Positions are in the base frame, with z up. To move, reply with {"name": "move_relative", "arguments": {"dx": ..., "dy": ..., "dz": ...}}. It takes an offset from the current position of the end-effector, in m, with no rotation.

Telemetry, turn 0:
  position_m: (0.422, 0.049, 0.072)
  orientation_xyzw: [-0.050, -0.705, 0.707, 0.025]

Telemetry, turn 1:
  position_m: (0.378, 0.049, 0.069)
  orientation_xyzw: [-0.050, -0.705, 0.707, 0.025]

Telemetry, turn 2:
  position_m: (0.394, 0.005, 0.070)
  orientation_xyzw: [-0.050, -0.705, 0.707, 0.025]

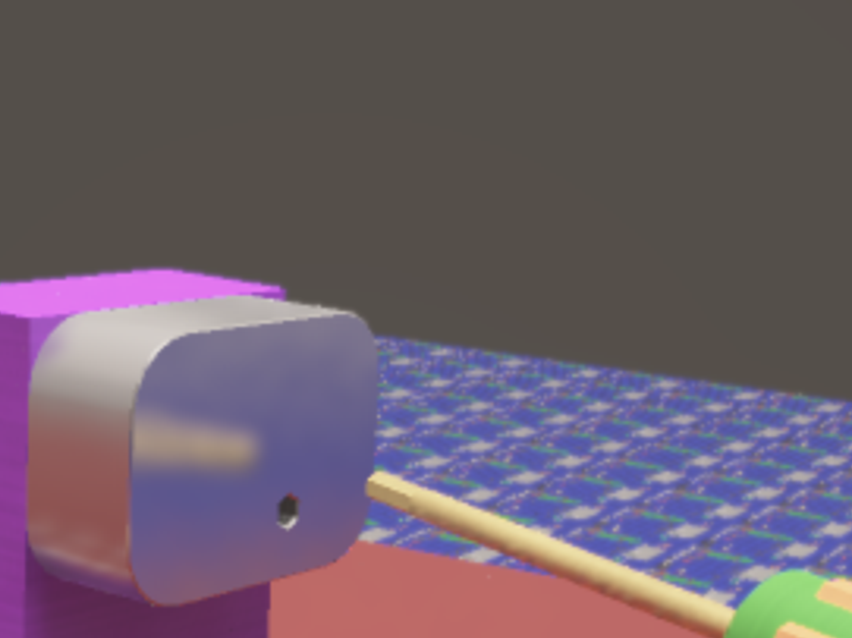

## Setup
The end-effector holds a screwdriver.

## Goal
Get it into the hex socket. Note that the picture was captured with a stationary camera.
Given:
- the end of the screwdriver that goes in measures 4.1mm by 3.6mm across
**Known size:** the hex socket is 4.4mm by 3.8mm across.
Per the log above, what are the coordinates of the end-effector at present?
(0.394, 0.005, 0.070)
